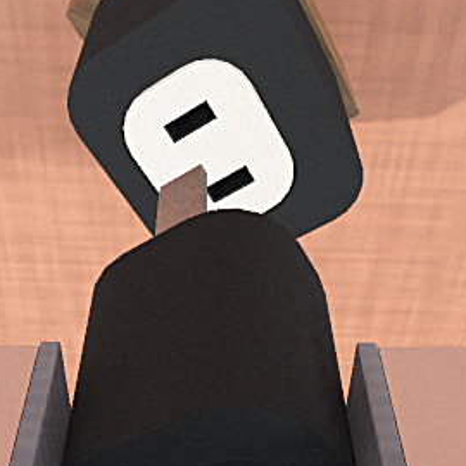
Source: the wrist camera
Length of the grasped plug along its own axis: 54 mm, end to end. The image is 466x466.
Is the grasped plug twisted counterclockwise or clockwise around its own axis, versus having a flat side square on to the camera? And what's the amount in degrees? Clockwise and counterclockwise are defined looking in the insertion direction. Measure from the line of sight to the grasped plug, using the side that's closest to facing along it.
Counterclockwise, 31°
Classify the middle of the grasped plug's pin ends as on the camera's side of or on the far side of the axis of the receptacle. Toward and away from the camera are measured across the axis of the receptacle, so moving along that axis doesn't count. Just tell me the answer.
Camera's side
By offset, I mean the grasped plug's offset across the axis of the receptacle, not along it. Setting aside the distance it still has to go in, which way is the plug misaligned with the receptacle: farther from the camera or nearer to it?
Nearer
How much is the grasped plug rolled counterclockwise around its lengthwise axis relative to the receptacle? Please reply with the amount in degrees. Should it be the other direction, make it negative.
0
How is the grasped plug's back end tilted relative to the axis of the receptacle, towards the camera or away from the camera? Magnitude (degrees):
0°
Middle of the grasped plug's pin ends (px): (208, 216)
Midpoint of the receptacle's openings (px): (210, 154)
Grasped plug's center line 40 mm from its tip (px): (207, 427)
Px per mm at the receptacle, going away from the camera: 5.8
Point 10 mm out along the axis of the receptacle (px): (210, 183)
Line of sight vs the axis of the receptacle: 26°
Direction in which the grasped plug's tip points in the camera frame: [0.01, -0.70, 0.72]
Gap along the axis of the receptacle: 29 mm
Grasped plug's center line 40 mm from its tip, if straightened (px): (207, 427)
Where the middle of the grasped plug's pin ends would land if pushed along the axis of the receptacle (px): (209, 123)
